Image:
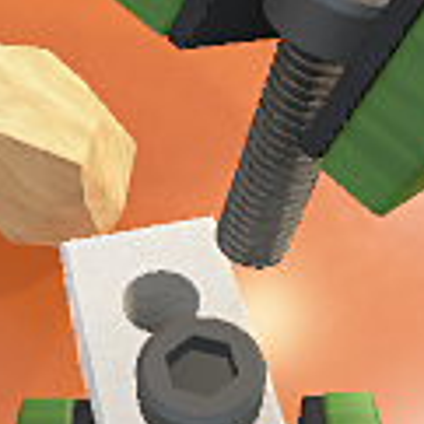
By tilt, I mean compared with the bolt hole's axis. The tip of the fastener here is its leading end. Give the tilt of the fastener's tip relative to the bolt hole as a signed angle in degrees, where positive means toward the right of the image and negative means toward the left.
-11°
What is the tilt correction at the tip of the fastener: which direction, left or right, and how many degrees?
Right, 11°
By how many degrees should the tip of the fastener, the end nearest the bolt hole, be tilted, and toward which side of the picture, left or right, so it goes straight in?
11° to the right
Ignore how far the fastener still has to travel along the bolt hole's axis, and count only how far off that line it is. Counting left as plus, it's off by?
-9.6 mm
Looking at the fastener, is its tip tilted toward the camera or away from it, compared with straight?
toward
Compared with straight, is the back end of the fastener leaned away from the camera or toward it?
Away from the camera
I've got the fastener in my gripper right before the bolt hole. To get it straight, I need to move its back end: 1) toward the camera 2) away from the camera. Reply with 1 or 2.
1
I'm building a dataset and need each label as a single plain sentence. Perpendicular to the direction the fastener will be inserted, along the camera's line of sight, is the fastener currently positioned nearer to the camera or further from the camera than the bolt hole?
It is positioned nearer to the camera.
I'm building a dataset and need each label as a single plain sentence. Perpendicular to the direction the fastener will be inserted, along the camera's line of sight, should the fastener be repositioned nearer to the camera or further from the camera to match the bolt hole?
It should be repositioned further from the camera.
